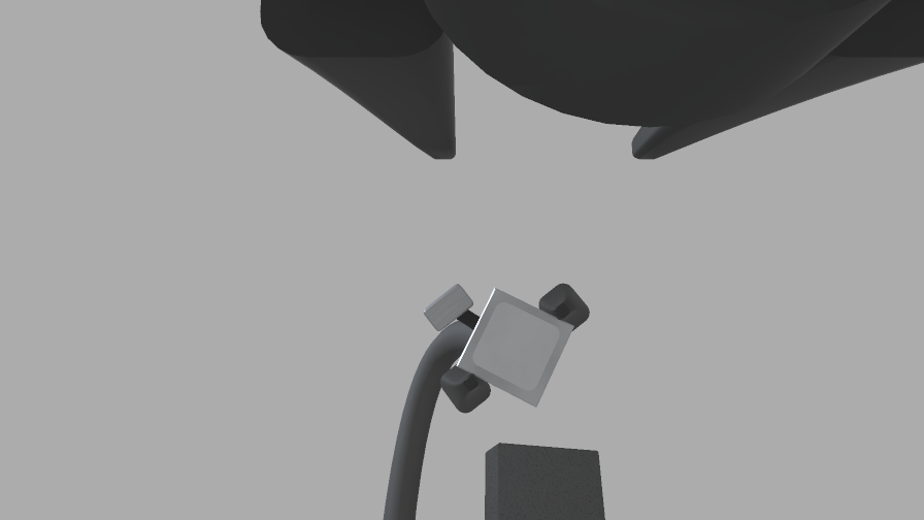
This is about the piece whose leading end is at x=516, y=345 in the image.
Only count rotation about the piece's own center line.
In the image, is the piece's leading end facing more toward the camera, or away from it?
toward

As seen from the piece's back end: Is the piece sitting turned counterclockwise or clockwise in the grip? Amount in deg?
26 degrees clockwise
